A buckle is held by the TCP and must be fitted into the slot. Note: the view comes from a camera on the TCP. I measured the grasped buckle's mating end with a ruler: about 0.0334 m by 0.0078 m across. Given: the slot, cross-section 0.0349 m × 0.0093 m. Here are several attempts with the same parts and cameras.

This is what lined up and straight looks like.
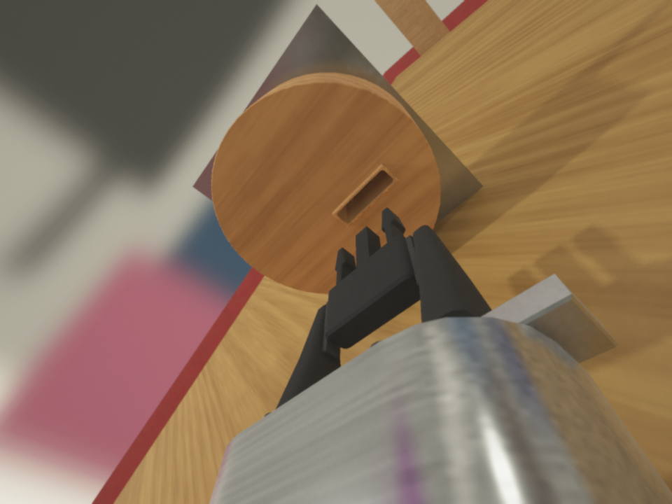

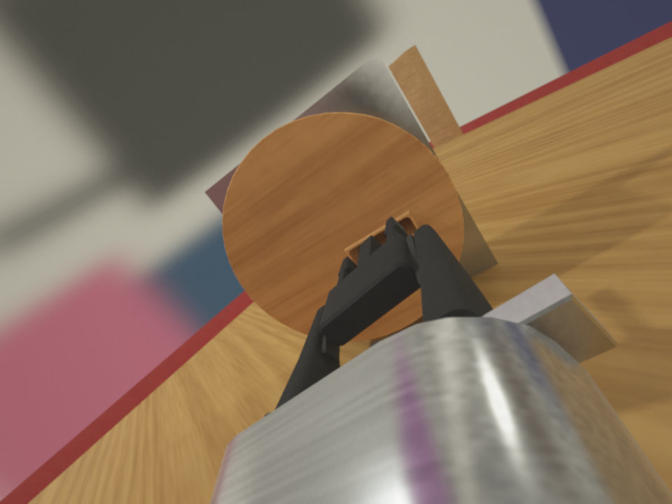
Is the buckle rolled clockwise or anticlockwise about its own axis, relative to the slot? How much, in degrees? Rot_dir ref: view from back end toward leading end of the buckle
12 degrees anticlockwise
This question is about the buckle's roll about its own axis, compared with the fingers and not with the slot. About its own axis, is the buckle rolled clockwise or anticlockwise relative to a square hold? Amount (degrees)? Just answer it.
0 degrees
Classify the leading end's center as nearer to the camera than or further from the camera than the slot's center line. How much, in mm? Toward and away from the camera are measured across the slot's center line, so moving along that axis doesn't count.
6 mm nearer
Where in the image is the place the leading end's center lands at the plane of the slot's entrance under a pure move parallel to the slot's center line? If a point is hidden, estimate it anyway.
[372, 230]

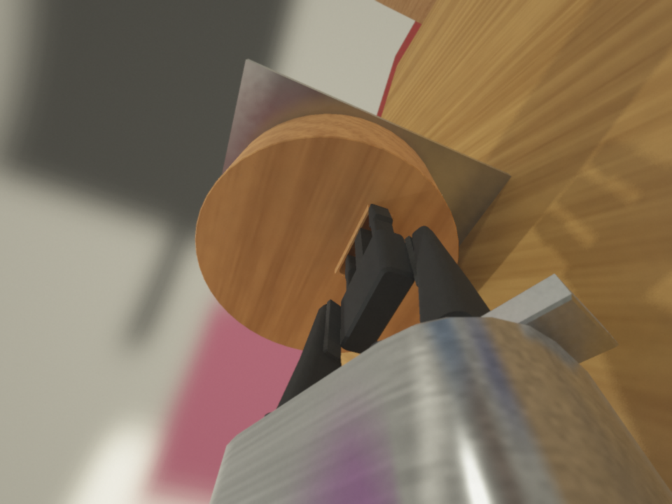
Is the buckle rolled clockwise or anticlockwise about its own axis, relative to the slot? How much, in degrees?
3 degrees anticlockwise
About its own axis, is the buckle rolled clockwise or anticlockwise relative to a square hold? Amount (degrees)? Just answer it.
23 degrees anticlockwise
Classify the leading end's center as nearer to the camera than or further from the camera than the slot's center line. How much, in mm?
7 mm nearer
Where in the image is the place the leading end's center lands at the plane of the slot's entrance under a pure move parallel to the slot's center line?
[365, 234]

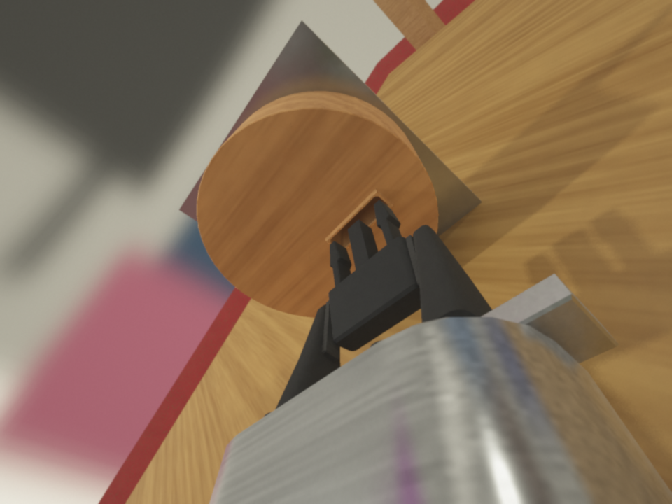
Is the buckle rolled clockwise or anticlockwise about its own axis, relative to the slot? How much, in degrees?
1 degree clockwise
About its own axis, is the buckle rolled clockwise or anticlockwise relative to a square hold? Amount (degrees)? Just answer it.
0 degrees
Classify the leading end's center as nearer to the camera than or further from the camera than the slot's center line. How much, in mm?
12 mm nearer
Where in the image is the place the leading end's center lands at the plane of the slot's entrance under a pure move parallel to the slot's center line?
[357, 203]

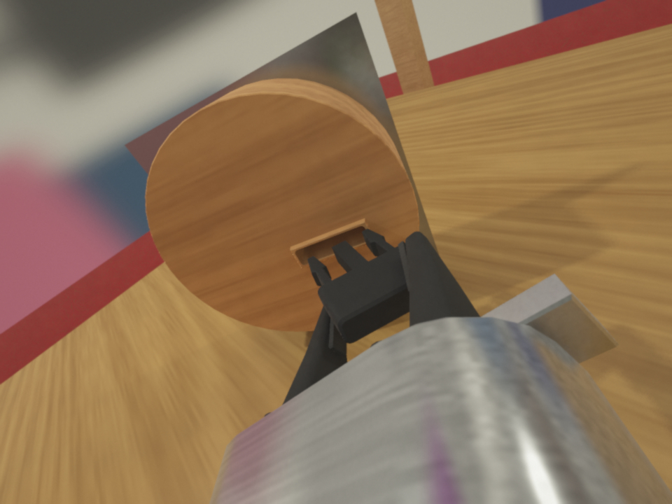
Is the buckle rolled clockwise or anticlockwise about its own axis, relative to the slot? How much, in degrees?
6 degrees clockwise
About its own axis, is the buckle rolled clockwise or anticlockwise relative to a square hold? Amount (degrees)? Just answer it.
31 degrees clockwise
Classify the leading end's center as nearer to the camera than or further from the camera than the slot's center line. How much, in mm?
2 mm nearer
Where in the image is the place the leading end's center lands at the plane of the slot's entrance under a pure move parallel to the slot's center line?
[341, 242]

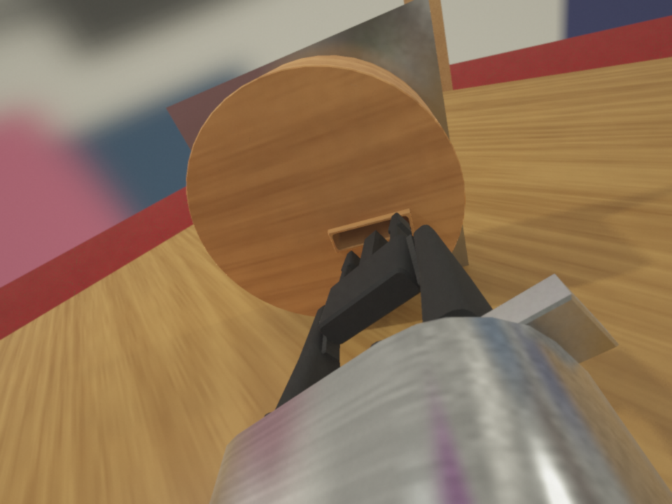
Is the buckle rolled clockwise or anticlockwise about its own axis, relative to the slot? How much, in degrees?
29 degrees anticlockwise
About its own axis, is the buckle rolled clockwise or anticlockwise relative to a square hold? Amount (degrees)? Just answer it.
0 degrees
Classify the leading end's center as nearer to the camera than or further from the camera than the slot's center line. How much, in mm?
0 mm
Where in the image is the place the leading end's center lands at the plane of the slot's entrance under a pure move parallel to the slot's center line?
[376, 233]
